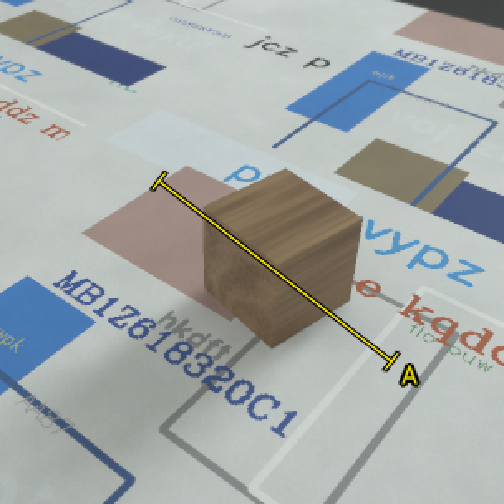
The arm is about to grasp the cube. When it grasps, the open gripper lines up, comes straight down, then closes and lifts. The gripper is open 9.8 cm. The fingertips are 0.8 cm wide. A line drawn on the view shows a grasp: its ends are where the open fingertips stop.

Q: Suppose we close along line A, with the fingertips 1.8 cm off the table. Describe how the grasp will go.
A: It's held firmly, and lifts cleanly.
